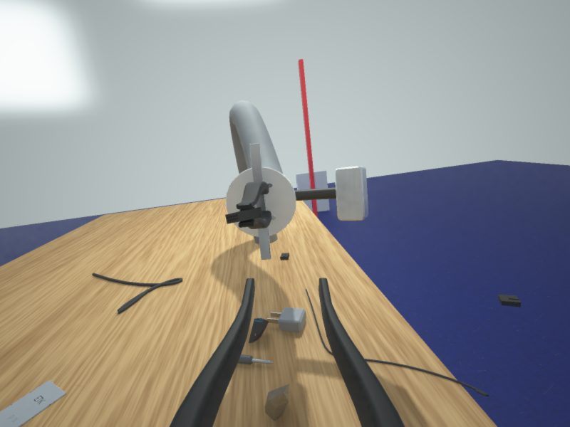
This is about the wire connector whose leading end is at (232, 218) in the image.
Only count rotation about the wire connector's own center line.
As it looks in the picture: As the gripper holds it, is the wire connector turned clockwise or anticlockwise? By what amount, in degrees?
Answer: 9° anticlockwise

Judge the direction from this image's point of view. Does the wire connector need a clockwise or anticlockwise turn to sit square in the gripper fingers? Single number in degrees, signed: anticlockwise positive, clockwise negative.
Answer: -9
